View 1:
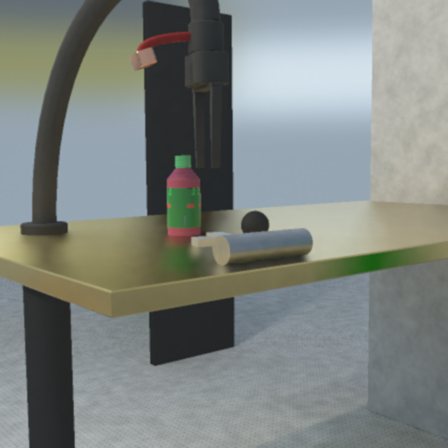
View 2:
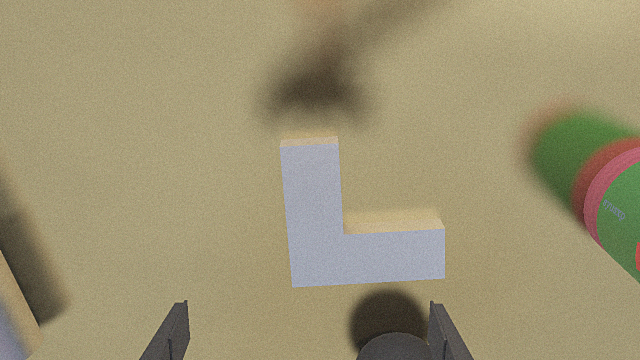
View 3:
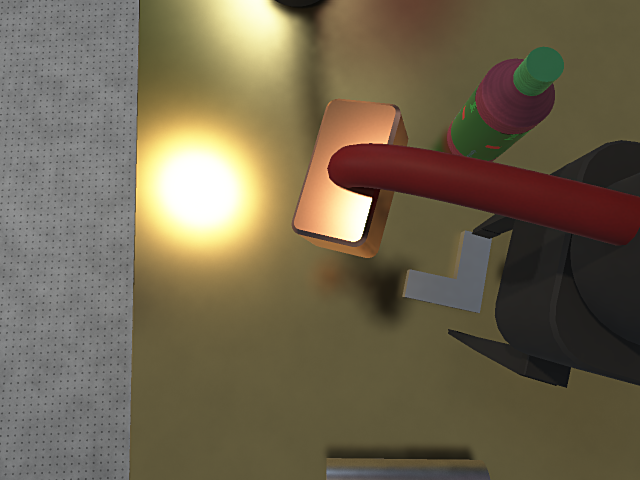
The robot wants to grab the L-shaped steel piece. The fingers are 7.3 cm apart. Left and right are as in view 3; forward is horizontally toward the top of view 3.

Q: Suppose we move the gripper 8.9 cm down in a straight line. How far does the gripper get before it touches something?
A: All the way
